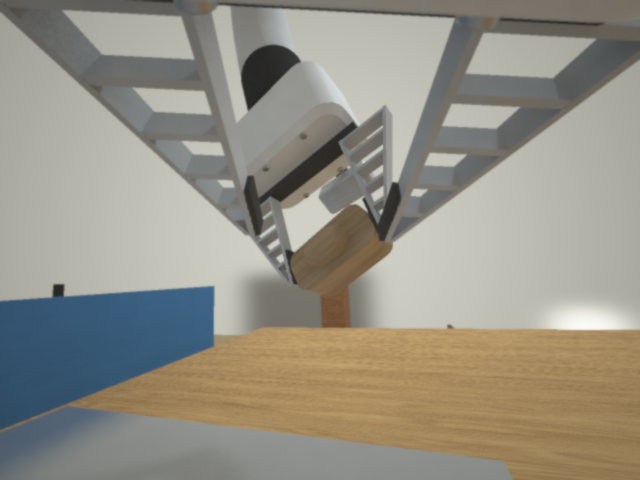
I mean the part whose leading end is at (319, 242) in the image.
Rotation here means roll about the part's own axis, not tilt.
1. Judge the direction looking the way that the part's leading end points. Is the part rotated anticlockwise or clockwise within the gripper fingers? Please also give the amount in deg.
Clockwise, 9°
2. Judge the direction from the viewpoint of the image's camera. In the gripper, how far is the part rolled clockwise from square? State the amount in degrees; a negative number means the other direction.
-9
